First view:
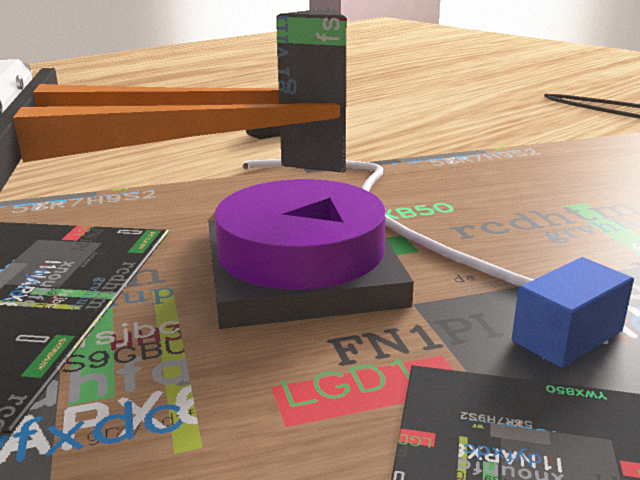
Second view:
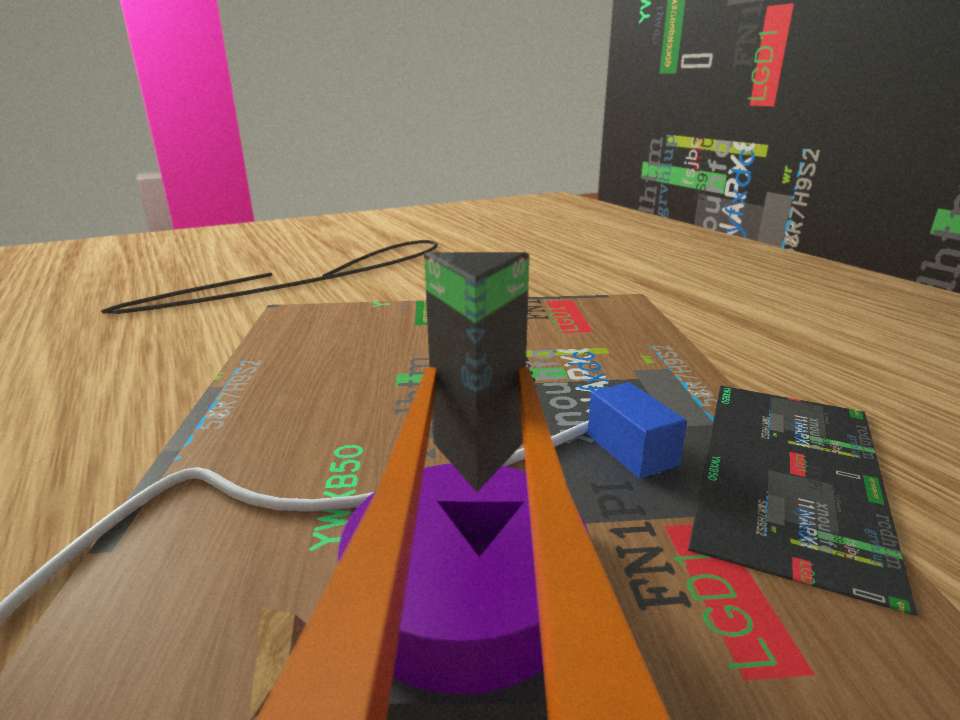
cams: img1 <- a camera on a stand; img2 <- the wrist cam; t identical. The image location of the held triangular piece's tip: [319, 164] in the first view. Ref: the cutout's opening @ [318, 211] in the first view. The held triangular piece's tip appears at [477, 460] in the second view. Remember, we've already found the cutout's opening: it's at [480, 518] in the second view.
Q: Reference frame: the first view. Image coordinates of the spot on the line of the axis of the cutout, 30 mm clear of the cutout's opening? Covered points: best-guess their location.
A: [317, 137]
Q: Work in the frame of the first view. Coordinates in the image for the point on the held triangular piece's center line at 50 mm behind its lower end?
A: [317, 27]
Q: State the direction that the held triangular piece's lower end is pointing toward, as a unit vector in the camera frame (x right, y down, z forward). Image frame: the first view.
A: [0.01, 0.90, 0.43]
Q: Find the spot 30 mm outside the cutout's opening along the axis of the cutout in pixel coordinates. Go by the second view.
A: [479, 427]
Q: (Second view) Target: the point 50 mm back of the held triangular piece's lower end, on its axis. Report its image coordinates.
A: [476, 281]
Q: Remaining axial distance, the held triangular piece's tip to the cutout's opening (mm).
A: 19.2 mm
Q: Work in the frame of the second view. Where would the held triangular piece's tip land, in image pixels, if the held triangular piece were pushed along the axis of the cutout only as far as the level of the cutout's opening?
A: [478, 516]
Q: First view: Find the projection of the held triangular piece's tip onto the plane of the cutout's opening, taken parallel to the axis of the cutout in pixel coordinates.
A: [320, 210]
